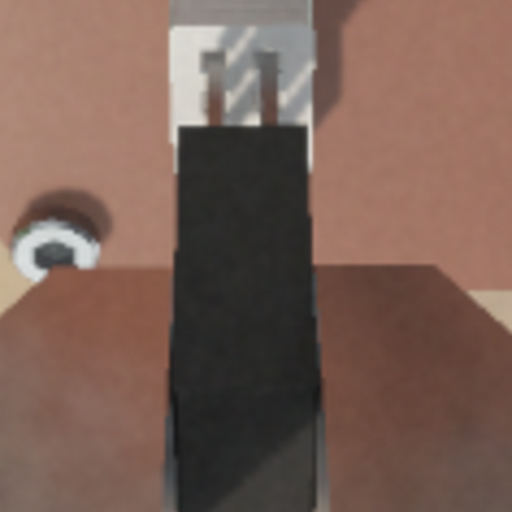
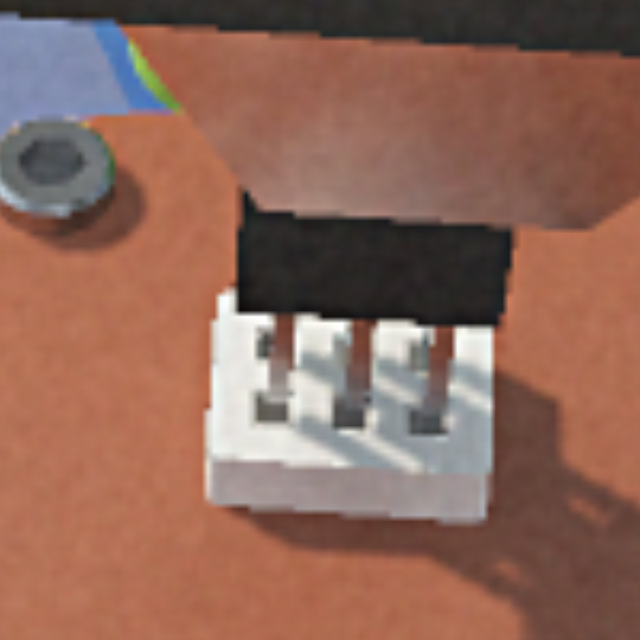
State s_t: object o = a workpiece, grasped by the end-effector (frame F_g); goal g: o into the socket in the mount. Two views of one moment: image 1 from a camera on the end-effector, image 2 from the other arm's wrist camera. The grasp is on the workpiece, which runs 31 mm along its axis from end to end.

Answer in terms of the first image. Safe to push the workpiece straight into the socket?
Yes. It's lined up and straight, so guide it straight in.
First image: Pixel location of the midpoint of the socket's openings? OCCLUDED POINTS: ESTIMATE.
(242, 103)
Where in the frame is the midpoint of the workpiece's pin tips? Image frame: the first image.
(242, 111)
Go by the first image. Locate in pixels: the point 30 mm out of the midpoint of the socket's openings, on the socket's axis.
(244, 437)
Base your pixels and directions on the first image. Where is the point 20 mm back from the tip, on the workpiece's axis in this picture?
(244, 325)
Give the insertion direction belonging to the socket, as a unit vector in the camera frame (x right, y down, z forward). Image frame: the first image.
[-0.02, -0.69, 0.72]
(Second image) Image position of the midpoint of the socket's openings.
(352, 381)
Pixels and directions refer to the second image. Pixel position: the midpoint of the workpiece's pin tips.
(357, 366)
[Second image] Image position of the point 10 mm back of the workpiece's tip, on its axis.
(371, 223)
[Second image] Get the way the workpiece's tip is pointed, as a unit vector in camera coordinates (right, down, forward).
[-0.03, 0.77, 0.64]
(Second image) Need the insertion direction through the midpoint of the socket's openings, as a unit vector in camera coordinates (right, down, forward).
[-0.03, 0.77, 0.64]
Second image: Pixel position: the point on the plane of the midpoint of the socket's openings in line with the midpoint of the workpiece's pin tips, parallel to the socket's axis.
(355, 381)
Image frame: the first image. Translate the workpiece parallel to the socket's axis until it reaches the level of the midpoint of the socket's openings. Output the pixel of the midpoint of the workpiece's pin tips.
(242, 101)
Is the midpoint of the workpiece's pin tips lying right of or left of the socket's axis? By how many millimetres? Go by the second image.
0 mm
